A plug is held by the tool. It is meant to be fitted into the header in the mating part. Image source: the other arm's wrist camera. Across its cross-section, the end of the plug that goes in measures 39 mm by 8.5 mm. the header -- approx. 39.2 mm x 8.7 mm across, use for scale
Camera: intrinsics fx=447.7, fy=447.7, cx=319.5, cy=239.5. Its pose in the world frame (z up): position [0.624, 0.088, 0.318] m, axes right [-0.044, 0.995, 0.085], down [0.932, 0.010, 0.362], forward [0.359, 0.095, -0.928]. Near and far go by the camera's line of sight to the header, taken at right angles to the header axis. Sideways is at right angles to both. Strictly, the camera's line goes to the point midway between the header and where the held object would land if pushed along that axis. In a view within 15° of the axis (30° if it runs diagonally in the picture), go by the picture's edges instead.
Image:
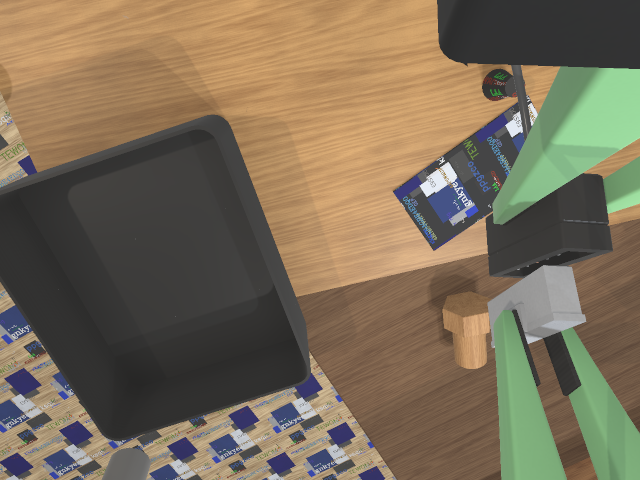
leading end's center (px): (524, 286)
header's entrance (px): (542, 265)
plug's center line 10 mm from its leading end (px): (529, 316)
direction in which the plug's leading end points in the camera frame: [0.02, -0.91, 0.40]
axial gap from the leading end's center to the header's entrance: 7.6 mm
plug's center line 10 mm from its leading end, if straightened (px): (527, 317)
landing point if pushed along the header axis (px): (522, 263)

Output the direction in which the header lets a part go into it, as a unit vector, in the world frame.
[-0.81, 0.05, -0.59]

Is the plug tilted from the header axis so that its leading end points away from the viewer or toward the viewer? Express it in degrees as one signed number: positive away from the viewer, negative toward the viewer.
8

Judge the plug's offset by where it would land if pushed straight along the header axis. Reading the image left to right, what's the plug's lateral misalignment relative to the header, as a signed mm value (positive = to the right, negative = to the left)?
-6.1 mm

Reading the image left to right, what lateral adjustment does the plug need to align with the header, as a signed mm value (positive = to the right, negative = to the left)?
+6.1 mm

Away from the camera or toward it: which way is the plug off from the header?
toward

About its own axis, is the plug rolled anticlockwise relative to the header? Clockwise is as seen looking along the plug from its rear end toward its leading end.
yes

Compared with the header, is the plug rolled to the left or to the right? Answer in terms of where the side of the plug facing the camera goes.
left

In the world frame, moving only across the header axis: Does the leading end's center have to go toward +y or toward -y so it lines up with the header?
+y

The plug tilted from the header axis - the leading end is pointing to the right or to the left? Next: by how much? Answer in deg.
4° left

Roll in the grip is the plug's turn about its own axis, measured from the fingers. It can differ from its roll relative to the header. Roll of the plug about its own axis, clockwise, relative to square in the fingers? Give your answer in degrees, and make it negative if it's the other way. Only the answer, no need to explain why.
0
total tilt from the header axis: 9°
